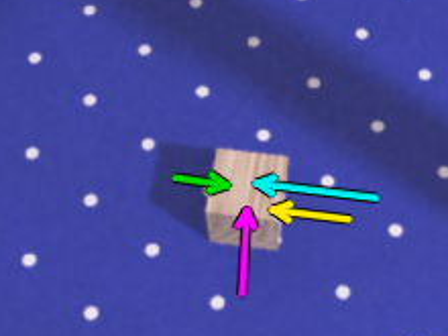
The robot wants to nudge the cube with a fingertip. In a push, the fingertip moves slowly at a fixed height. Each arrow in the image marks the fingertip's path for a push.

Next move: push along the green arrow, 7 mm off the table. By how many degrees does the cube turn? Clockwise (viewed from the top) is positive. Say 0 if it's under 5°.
19
